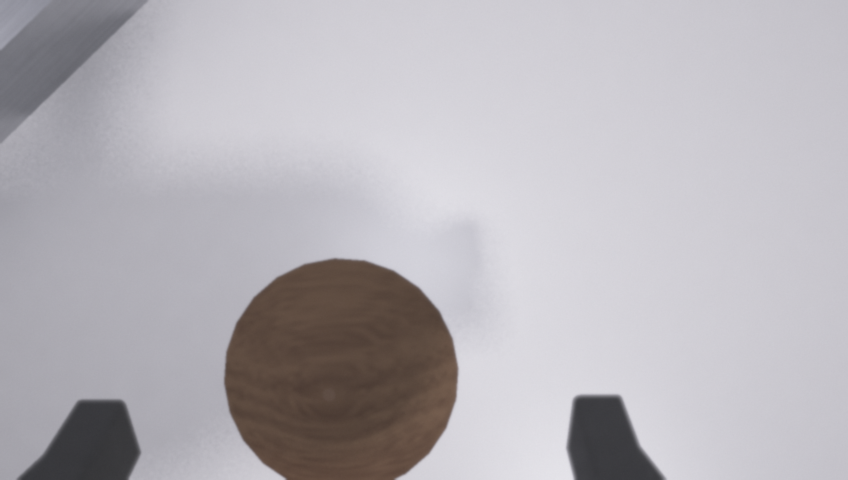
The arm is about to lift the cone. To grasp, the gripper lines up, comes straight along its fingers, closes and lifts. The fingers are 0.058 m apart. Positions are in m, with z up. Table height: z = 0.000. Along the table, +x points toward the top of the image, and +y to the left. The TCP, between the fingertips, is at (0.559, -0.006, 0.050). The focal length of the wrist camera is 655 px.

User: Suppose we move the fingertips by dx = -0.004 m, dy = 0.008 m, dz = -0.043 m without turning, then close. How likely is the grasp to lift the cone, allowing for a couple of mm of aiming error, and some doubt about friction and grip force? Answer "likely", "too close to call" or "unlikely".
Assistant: unlikely

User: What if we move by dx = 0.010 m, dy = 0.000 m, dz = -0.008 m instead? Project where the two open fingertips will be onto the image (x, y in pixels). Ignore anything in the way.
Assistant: (158, 341) and (556, 337)

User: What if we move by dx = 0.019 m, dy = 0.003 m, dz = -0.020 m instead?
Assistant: (173, 274) and (525, 271)
